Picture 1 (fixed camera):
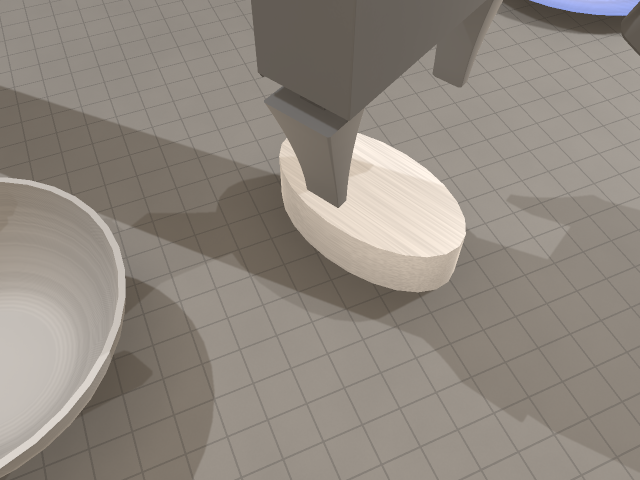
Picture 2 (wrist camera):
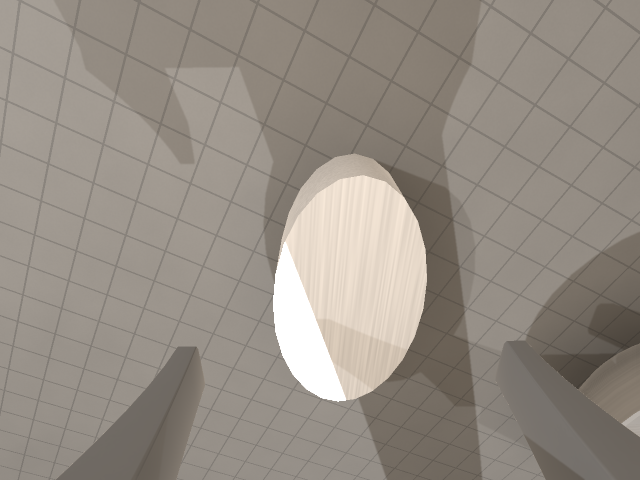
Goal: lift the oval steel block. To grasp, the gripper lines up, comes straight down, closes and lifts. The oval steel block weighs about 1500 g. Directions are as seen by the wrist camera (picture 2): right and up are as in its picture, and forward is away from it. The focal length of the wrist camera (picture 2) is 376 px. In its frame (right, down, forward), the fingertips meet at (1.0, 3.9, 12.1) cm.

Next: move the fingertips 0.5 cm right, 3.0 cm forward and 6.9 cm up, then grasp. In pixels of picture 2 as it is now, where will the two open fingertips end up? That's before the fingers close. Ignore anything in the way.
(236, 168) and (475, 164)

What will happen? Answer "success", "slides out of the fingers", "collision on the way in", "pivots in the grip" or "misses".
slides out of the fingers

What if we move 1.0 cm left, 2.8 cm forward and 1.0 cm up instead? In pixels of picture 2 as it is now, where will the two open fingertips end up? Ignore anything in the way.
(198, 315) and (440, 311)

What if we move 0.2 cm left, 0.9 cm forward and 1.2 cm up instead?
(202, 323) and (480, 318)

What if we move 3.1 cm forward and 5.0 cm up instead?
(225, 216) and (463, 212)

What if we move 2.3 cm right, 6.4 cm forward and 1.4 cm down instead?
(289, 349) and (485, 346)

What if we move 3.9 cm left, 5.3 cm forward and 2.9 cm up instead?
(153, 264) and (361, 261)

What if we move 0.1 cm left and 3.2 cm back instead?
(154, 410) and (560, 402)

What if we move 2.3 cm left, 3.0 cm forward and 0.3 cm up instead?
(168, 332) and (406, 328)

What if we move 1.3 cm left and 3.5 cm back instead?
(93, 416) and (514, 408)
